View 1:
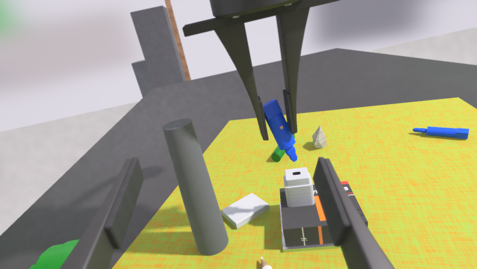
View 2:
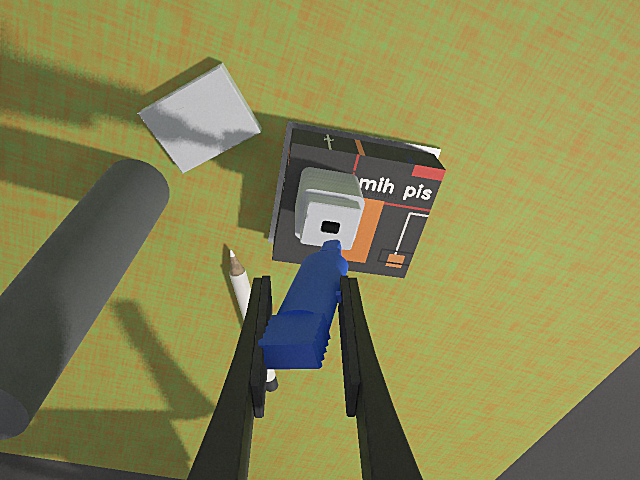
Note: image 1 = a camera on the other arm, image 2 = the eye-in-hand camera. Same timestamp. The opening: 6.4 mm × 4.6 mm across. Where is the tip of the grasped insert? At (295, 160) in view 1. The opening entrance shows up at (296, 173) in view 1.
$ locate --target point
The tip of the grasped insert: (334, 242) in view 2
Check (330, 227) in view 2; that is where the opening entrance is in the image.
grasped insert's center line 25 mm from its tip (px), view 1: (283, 136)
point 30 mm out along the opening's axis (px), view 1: (292, 142)
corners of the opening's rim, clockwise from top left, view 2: (323, 220), (340, 223), (337, 233), (320, 231)
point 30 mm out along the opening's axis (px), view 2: (336, 276)
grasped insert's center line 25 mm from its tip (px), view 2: (318, 282)
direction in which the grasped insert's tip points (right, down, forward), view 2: [0.21, -0.46, 0.86]
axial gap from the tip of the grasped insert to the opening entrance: 12 mm
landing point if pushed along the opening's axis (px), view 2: (331, 224)
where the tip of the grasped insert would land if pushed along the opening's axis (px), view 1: (296, 172)

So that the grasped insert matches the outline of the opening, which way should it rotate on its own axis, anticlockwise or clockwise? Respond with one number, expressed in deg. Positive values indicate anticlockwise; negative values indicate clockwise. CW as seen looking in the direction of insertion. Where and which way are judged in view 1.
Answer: -24

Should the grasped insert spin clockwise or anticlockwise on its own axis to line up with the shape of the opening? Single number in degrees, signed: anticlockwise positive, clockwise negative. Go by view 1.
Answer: -24

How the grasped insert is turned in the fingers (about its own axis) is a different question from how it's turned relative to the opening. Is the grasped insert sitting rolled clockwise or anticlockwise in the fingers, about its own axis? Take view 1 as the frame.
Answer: anticlockwise

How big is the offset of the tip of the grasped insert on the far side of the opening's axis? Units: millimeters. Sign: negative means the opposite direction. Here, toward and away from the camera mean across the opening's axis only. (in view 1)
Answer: 1

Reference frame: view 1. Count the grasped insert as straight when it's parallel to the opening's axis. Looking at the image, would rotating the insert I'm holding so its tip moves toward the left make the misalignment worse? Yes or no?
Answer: No

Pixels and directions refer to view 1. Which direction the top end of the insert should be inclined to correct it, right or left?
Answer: It should be inclined to the right.
